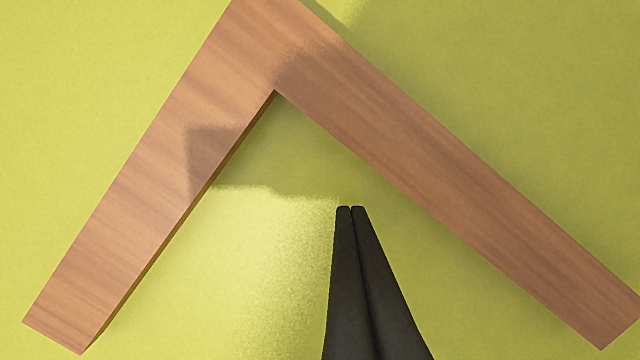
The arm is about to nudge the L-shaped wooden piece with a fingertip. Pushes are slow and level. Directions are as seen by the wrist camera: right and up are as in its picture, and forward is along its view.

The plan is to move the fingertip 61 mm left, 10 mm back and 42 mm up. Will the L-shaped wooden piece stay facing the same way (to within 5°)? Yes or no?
Yes

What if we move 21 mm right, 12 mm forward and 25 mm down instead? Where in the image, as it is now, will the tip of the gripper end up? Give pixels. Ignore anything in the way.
(405, 277)

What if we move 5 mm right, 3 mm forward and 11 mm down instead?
(363, 243)

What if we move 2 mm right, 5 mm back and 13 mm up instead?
(356, 172)
